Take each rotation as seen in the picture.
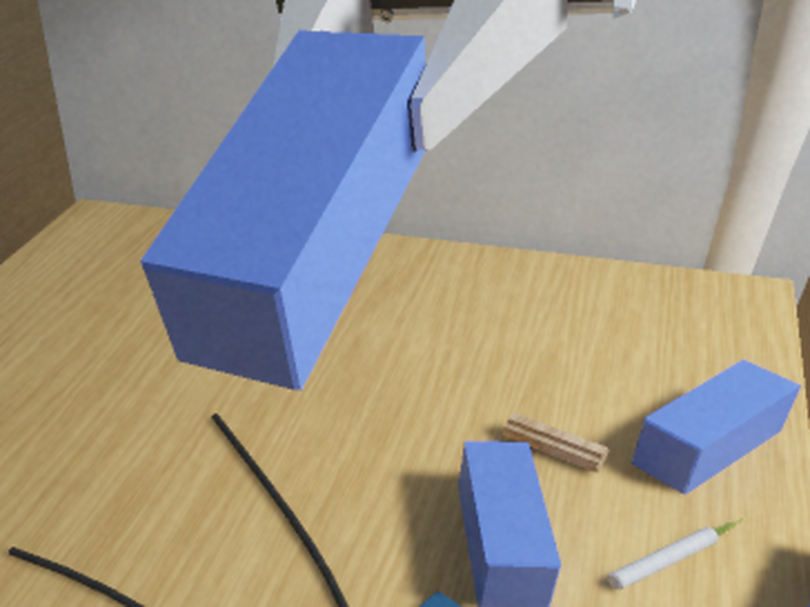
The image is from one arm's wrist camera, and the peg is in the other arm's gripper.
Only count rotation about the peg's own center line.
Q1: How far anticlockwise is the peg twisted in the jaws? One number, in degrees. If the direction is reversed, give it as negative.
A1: -4

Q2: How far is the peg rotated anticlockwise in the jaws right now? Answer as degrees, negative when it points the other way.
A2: -4
